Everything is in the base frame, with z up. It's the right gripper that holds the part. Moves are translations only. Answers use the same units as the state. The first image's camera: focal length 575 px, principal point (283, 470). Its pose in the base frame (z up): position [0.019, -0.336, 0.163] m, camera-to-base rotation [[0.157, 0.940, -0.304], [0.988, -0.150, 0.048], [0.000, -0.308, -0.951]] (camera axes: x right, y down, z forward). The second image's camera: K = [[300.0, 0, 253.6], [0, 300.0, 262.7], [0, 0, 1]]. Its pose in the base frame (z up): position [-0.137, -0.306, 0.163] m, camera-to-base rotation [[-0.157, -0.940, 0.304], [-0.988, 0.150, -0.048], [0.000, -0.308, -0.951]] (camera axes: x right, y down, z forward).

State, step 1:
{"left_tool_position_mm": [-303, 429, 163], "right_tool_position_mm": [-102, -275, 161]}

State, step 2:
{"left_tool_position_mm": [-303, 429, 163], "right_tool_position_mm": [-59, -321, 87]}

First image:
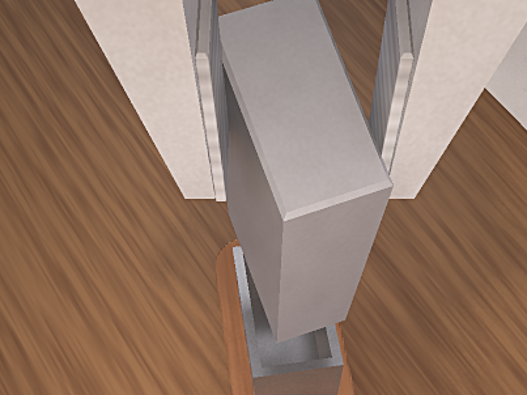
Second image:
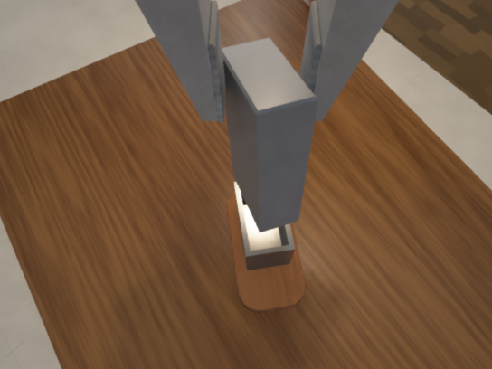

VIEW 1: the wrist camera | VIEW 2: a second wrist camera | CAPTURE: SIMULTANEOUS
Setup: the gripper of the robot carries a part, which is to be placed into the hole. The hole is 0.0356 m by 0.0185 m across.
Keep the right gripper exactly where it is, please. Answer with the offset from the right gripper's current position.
[0, 0, 0]
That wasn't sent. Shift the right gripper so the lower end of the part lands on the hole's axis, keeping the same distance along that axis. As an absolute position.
[-59, -321, 87]
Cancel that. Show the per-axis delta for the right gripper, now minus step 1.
[43, -46, -74]
